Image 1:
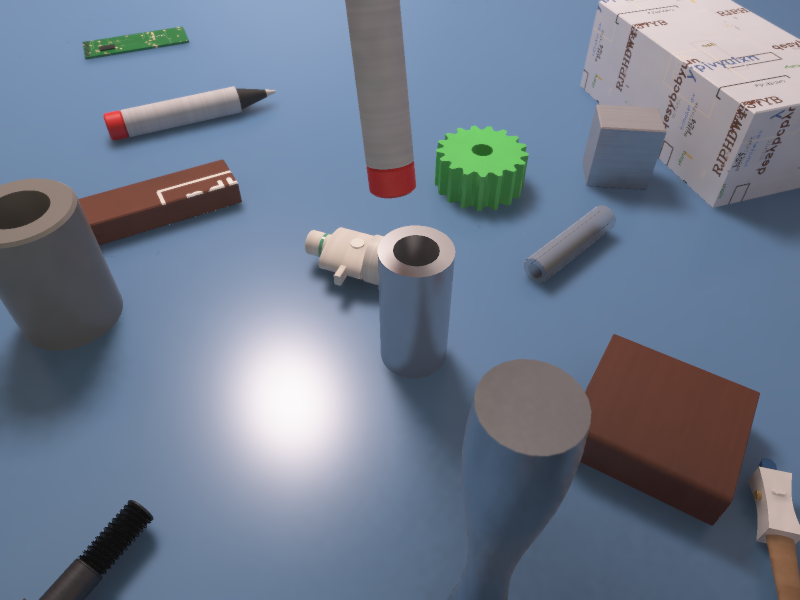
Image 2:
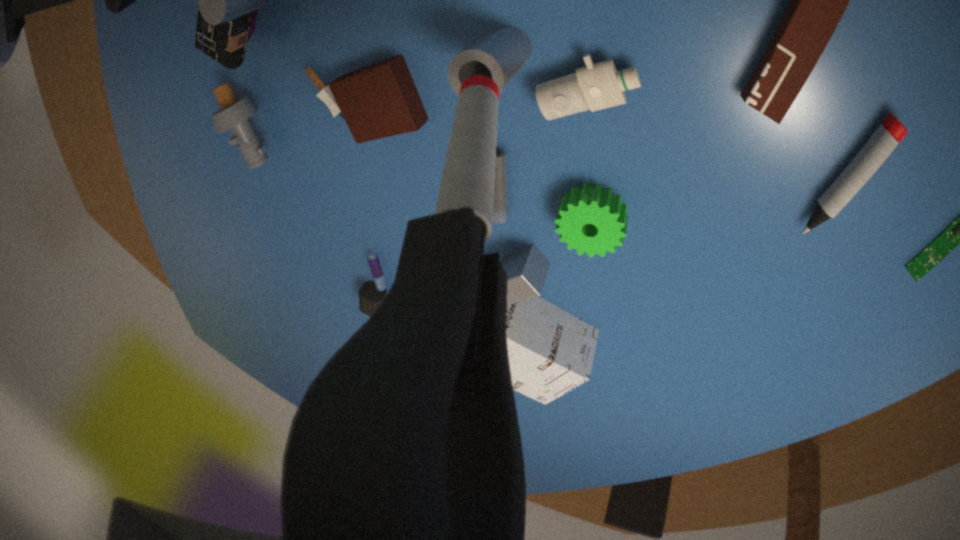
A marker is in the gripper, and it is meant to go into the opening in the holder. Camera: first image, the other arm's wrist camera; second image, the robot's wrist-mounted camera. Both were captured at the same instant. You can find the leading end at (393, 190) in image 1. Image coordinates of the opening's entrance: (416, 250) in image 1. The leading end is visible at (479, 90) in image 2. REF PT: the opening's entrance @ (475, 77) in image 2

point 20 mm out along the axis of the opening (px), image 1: (417, 202)
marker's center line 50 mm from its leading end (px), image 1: (374, 19)
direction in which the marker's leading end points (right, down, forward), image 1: [0.10, 0.86, 0.50]
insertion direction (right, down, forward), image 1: [0.00, 0.69, 0.72]
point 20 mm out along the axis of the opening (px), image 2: (457, 93)
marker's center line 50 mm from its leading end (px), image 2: (469, 170)
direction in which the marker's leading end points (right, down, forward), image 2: [0.06, -0.80, 0.60]
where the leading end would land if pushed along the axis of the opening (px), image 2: (495, 74)
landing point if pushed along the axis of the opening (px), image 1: (393, 239)

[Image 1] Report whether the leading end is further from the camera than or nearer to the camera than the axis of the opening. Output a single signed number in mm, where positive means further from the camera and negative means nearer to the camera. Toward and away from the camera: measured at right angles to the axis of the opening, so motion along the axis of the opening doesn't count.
5.4

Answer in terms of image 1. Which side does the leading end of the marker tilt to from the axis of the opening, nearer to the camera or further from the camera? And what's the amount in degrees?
nearer, 16°

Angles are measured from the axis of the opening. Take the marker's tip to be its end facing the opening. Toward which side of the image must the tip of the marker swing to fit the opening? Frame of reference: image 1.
Left

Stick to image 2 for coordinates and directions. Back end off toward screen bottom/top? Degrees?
Toward screen bottom, 6°

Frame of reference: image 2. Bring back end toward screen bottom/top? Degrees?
Toward screen top, 6°
